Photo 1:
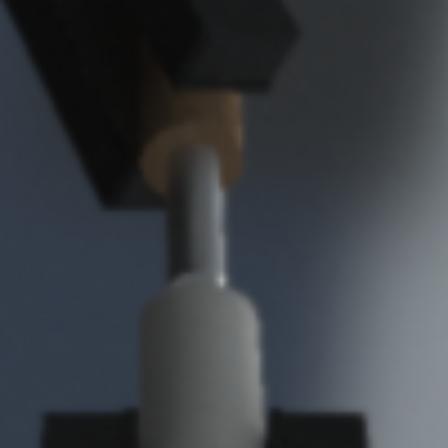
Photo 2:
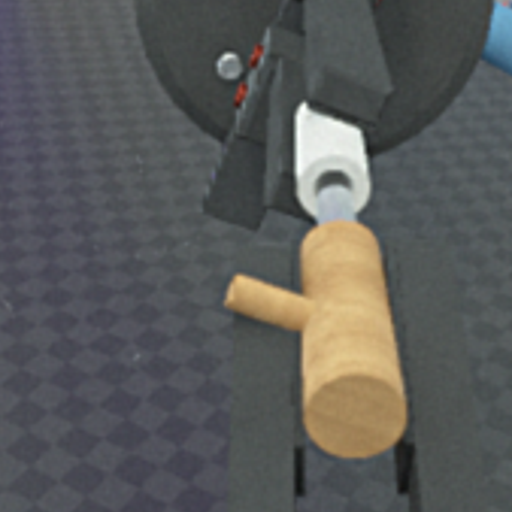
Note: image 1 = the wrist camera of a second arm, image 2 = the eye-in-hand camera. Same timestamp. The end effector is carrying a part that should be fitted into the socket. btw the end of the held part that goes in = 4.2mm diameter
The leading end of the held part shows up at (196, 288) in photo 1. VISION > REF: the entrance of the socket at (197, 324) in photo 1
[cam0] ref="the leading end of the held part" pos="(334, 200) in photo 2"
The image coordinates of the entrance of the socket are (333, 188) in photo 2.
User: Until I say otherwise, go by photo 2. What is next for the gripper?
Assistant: It's lined up and straight, so guide it straight in.

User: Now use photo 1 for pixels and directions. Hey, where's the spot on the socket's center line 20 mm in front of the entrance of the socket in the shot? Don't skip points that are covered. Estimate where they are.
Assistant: (191, 139)

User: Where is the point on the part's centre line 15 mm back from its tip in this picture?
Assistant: (191, 152)

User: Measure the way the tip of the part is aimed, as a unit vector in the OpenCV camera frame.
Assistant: [-0.01, 0.74, -0.67]

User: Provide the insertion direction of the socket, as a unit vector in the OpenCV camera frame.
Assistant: [-0.01, 0.74, -0.67]

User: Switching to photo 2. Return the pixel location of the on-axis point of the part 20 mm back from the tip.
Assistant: (342, 285)

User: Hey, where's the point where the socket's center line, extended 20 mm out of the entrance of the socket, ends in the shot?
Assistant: (341, 268)

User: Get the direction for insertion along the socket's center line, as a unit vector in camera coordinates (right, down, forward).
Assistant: [0.02, -0.43, 0.90]

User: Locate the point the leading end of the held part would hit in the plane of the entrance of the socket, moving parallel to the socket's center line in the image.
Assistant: (333, 188)

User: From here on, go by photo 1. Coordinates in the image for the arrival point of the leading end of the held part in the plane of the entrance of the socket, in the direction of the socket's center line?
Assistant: (197, 324)
